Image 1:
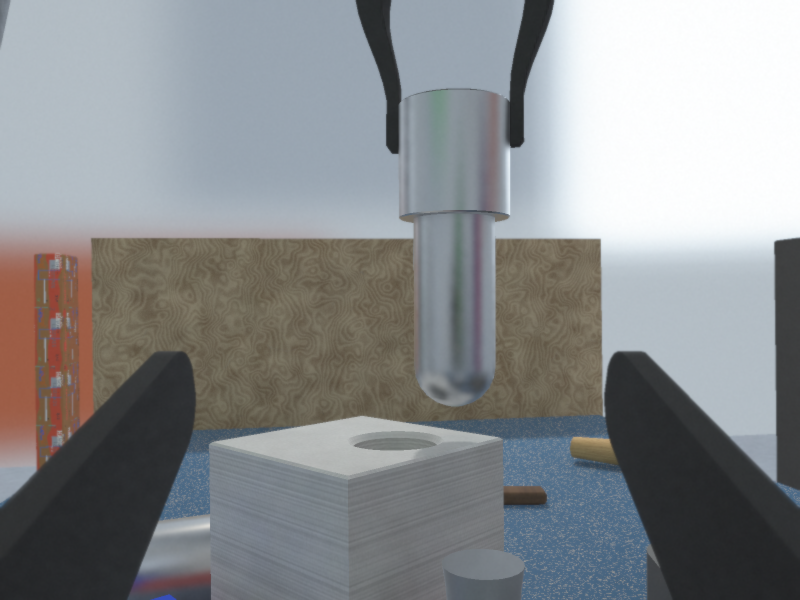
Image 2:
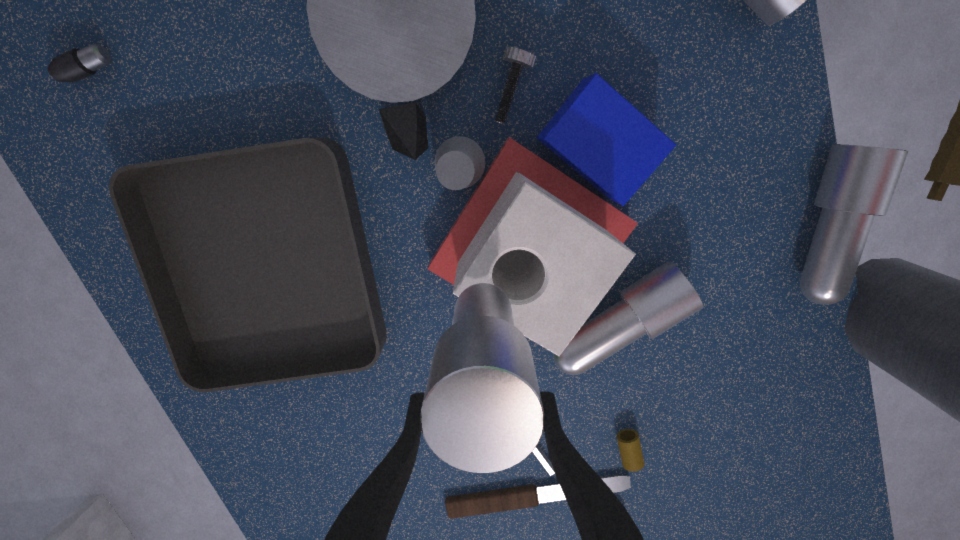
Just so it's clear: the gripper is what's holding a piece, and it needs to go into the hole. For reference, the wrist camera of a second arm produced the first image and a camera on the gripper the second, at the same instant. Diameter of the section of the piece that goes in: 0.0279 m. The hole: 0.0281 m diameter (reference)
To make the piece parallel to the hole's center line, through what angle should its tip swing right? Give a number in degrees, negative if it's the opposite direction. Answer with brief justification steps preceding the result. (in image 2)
Tip at [483, 301]
50 mm back along its center line: [482, 345]
If it were straight, that would be at [483, 344]
The difference has a component of 1.0 px left
At about 2.43 px/mm, that's 1.0 / 2.43 = 0.4 mm
Its tail end leans asin(0.4 / 50) = 0° that way
So: 0
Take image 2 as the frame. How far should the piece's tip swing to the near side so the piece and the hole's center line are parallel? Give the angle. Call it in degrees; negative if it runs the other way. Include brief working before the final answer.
If it were straight, the piece would be seen about 20° from end-on
It's seen about 21° from end-on
Its tail end leans 21 - 20 = 1° to the far side, so its tip points to the near side
So: -1
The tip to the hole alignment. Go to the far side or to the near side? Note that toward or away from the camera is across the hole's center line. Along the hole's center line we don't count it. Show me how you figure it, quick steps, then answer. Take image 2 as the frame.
Image 2: tip at [483, 301], hole at [518, 276]
Image 1: tip at [454, 405], hole at [395, 440]
Let g be the gap along the axis, d the offset away from image 2's camera, and s the offset to the right in image 2
s ≈ -20.1 mm
In image 2 it looks 8.0 mm out along the axis: 0.31 g + 0.94 d + 0.12 s = 8.0
In image 1 it looks 11.5 mm out along the axis: 0.98 g + 0.2 d + 0.02 s = 11.5
Solving: g = 10.6 mm, d = 7.6 mm
So: Near side
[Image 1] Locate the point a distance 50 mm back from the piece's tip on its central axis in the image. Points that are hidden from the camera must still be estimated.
[454, 259]
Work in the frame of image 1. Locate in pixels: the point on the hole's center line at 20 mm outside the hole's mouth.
[394, 380]
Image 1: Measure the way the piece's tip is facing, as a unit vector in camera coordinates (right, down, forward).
[0.00, 1.00, -0.01]
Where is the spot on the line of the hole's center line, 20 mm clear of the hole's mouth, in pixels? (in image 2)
[521, 288]
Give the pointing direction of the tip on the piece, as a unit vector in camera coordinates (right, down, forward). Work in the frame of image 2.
[0.00, -0.29, 0.96]
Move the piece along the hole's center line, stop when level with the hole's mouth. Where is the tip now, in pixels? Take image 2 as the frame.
[482, 294]
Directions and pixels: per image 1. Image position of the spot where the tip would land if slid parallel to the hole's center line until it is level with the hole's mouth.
[455, 435]
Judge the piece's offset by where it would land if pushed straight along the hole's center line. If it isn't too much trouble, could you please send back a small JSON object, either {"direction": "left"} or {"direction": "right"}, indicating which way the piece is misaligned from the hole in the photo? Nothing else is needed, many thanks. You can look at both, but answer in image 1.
{"direction": "right"}
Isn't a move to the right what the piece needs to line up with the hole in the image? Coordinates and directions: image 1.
No
